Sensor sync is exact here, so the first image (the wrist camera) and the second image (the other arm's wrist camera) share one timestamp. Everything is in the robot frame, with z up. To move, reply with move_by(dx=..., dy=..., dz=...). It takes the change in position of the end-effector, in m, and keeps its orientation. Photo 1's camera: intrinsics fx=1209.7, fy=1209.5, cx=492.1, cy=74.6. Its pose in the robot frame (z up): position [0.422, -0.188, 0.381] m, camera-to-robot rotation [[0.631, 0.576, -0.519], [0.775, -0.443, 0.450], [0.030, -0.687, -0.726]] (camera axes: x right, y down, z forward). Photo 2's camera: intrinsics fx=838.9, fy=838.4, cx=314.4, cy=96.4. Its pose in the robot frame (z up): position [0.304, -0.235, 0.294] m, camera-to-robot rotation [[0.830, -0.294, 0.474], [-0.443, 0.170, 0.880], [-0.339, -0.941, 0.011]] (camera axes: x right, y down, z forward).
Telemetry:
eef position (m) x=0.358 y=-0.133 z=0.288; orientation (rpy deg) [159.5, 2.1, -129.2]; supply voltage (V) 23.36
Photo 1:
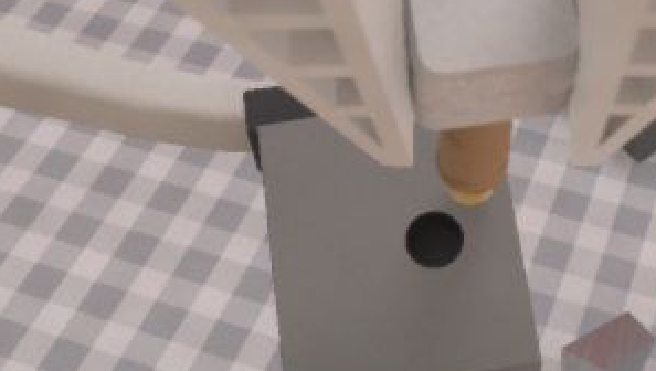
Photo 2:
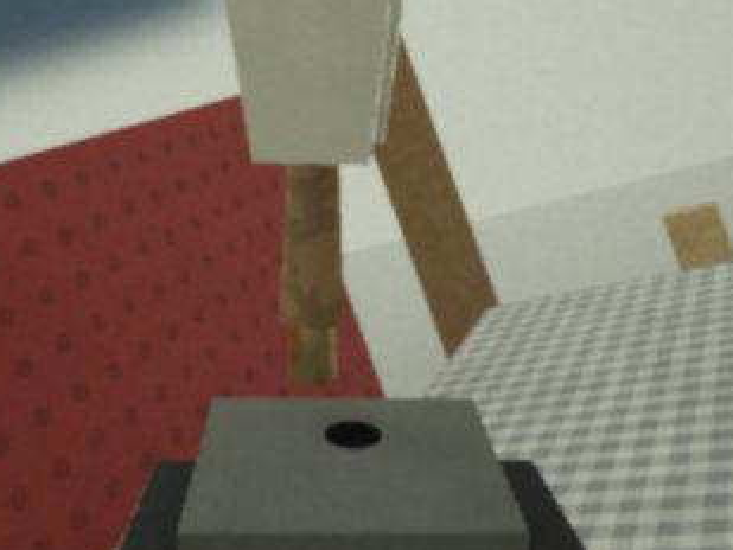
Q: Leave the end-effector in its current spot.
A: move_by(dx=0.000, dy=0.000, dz=0.000)
